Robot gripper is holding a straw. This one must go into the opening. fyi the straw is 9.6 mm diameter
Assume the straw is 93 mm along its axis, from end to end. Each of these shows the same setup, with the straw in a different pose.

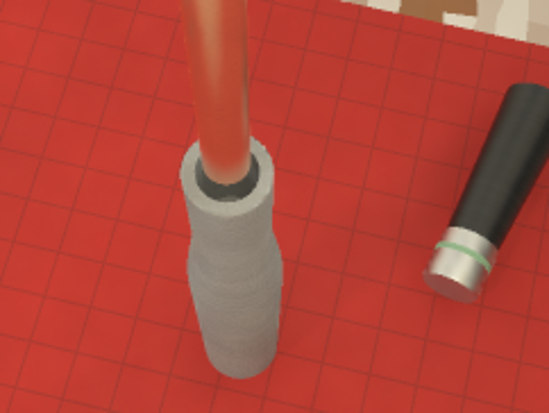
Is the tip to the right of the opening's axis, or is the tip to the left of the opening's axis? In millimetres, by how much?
0 mm

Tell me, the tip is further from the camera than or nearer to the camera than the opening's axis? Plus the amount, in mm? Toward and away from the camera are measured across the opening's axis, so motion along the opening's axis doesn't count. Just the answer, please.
0 mm
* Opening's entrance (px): [227, 171]

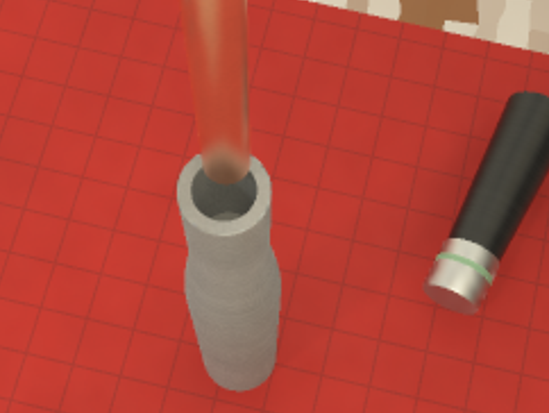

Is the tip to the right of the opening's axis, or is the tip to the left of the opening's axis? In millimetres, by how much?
1 mm right

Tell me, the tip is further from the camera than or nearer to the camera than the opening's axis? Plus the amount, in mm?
5 mm further
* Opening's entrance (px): [224, 190]

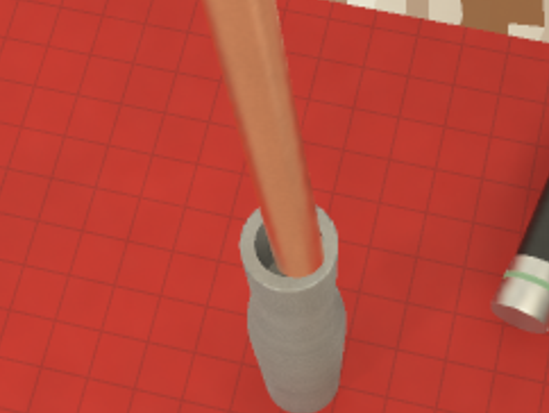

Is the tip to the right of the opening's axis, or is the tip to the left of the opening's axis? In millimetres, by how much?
2 mm right

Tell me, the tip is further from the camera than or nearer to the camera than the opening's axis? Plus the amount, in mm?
3 mm nearer
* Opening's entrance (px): [288, 243]

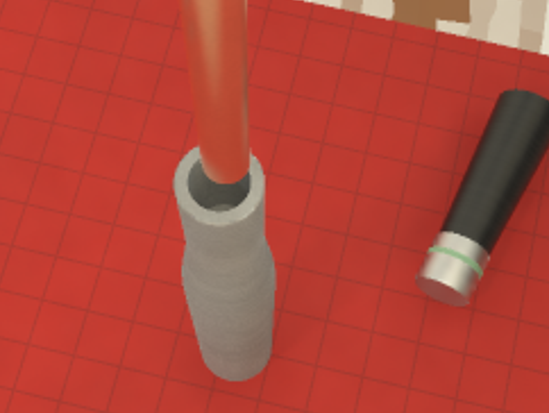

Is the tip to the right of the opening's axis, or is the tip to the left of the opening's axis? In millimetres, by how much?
2 mm right
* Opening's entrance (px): [219, 181]
